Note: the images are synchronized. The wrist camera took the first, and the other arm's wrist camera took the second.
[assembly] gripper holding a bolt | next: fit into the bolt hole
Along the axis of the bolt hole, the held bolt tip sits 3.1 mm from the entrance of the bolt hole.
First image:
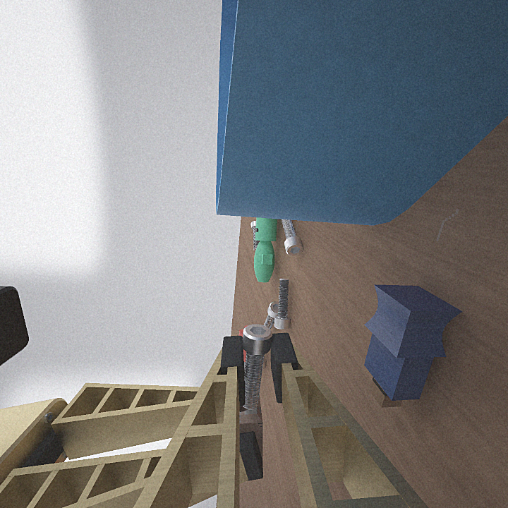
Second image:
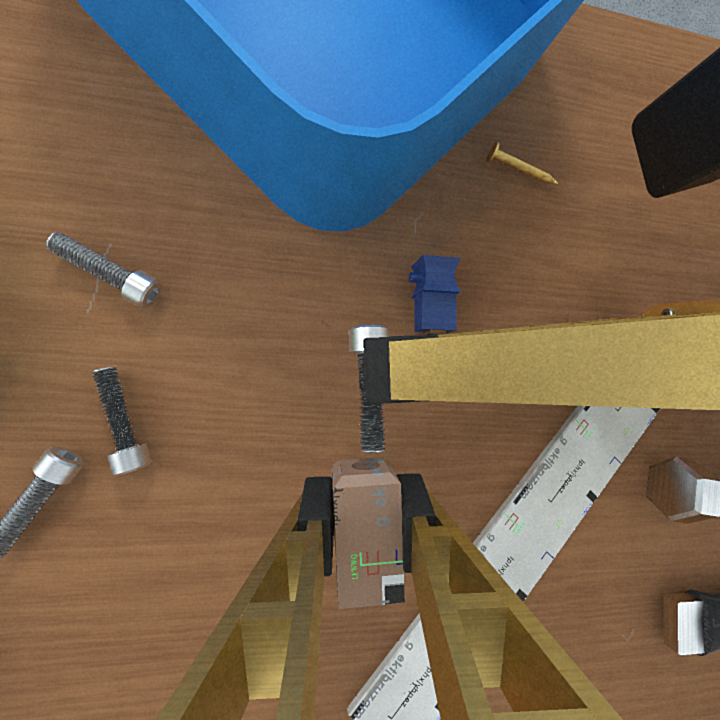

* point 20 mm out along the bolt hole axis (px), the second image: [363, 397]
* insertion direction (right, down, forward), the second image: [0.04, 1.00, 0.04]
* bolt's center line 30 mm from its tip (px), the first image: [256, 346]
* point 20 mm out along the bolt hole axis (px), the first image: [240, 367]
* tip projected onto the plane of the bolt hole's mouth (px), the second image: [373, 460]
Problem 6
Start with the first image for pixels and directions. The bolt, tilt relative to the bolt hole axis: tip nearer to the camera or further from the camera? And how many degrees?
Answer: further, 1°
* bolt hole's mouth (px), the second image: [365, 465]
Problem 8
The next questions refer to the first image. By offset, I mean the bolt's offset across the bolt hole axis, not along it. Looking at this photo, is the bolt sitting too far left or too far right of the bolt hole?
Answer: It's sitting too far right.
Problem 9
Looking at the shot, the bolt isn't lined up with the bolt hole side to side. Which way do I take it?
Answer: Left
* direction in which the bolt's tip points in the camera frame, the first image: [-0.10, 0.96, 0.25]
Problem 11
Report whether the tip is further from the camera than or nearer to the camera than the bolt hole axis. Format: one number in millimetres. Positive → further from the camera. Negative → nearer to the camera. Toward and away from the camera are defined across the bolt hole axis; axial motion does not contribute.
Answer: -2.6
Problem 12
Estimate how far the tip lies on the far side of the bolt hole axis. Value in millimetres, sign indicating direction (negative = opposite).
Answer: -2.6
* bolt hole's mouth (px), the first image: [241, 404]
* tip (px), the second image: [372, 450]
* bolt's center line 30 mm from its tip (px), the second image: [369, 351]
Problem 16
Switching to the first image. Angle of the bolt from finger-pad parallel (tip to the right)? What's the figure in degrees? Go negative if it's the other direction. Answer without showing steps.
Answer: -8
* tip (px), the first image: [249, 403]
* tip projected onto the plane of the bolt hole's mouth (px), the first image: [249, 408]
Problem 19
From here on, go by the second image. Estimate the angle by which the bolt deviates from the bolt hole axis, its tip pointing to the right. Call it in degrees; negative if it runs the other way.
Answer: 0
